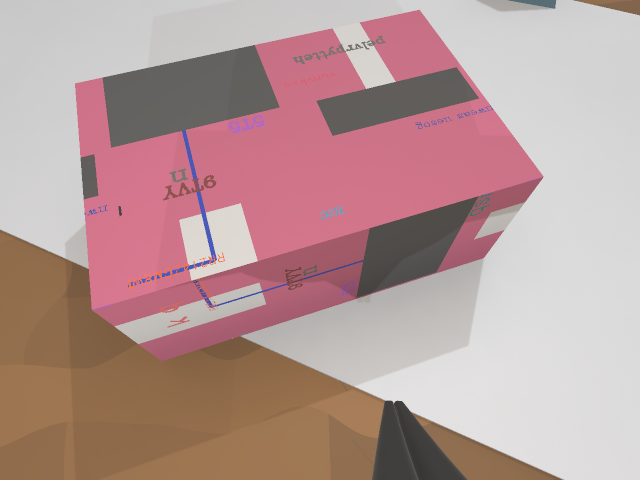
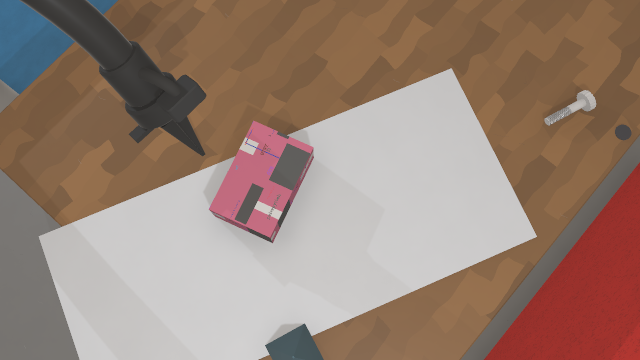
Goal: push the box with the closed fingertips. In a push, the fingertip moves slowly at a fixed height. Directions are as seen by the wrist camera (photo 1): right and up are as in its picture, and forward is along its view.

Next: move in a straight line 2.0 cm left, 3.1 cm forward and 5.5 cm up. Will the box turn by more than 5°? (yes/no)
no

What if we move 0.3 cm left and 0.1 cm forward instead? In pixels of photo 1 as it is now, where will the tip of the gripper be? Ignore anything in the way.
(379, 424)

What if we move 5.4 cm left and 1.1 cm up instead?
(189, 385)

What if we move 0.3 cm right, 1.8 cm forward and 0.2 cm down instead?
(392, 406)

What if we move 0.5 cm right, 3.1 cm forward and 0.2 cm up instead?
(391, 380)

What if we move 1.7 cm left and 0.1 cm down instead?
(326, 428)
